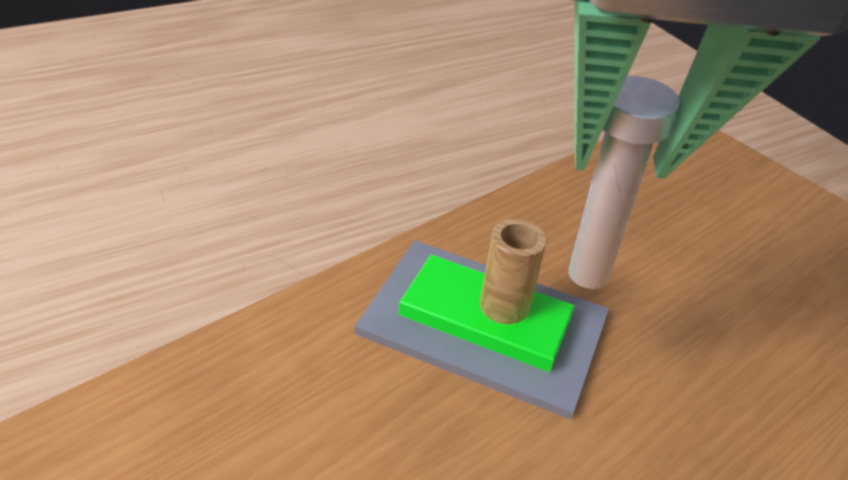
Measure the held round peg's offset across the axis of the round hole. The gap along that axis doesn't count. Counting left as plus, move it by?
34.1 mm
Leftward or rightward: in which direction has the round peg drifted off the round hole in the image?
Rightward
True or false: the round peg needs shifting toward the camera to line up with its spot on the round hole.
False
